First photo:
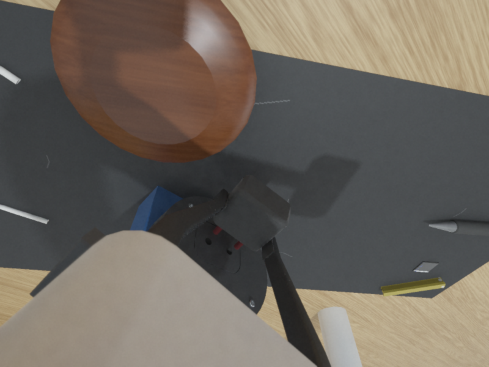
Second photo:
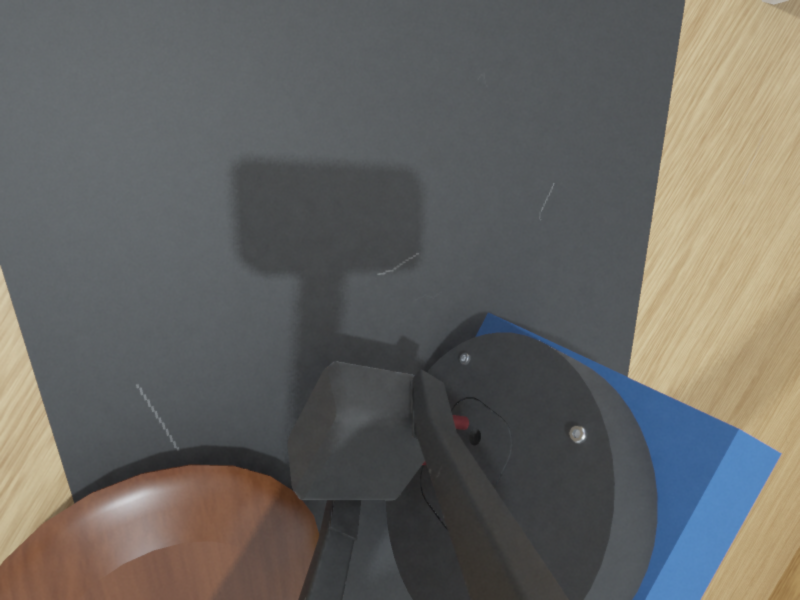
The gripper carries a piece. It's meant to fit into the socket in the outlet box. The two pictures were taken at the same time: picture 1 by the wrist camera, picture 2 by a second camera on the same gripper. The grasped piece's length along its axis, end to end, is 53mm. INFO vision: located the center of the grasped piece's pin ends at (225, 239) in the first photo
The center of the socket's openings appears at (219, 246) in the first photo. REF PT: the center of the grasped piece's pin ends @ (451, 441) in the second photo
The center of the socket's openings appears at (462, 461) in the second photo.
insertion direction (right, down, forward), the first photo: [-0.67, 0.55, 0.50]
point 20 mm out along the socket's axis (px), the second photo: (417, 450)
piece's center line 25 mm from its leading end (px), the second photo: (390, 436)
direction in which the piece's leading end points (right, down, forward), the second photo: [0.84, 0.23, 0.49]
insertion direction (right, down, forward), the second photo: [0.78, 0.37, 0.51]
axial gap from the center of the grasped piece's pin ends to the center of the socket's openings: 2.9 mm
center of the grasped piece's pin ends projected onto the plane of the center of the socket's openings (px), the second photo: (457, 443)
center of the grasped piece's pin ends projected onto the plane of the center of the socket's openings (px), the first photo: (223, 241)
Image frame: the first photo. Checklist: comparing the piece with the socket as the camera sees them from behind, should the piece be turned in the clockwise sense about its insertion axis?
No
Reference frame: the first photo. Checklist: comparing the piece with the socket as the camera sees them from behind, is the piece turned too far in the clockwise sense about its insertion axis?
Yes
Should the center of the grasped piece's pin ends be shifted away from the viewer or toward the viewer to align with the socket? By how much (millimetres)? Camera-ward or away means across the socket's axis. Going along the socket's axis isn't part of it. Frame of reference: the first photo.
6.6 mm toward
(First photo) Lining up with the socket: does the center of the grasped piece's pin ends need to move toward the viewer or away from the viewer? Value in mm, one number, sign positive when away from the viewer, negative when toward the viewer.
-6.6
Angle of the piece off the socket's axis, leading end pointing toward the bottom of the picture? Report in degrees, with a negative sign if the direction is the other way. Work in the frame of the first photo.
7
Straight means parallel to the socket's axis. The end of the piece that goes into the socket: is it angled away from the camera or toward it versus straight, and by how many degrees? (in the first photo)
Away from the camera, 6°
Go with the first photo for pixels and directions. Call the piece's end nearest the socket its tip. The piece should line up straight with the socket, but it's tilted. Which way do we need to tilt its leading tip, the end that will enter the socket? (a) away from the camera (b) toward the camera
b
